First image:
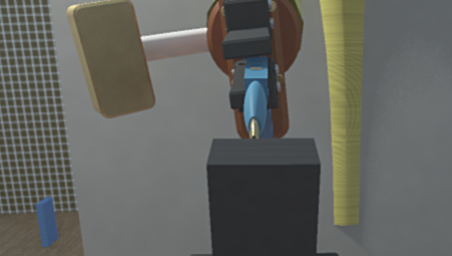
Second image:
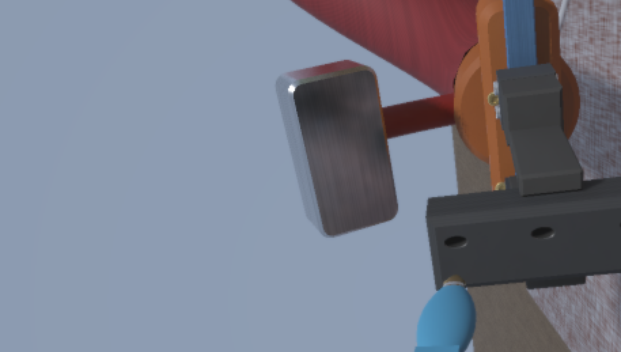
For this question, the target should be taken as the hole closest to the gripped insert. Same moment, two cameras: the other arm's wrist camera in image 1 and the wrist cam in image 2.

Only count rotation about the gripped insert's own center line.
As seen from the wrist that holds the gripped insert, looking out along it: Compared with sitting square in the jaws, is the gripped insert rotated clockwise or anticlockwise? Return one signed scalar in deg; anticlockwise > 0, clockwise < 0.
5.6
